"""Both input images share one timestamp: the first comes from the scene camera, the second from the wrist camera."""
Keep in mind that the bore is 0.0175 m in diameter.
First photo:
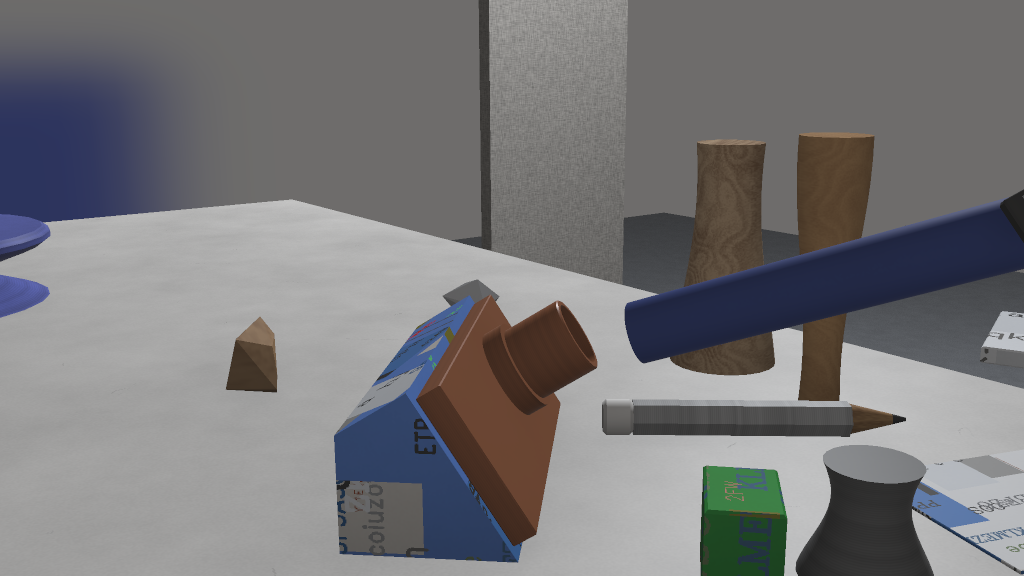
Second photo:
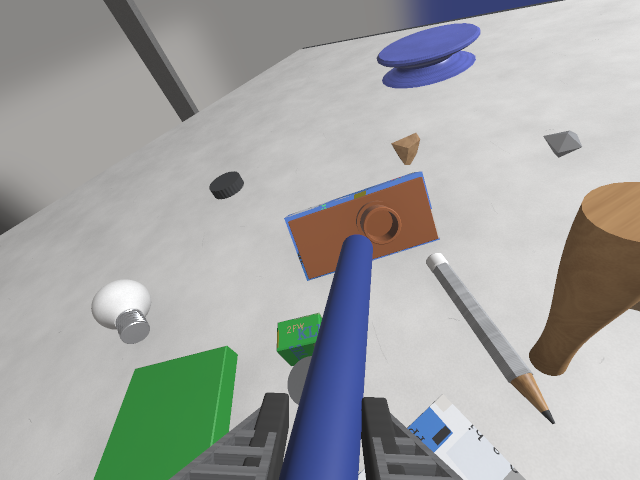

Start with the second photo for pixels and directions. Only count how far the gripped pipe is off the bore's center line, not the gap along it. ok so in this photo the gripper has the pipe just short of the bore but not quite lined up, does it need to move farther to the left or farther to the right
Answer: farther to the right
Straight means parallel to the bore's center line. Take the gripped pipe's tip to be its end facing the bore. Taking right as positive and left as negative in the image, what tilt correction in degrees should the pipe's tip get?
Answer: -9.1°
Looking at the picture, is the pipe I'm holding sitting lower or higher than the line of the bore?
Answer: lower
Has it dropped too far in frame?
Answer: Yes
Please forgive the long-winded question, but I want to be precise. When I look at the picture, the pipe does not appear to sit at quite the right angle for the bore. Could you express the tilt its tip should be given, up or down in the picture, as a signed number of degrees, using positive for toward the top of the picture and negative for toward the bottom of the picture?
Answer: -15.2°
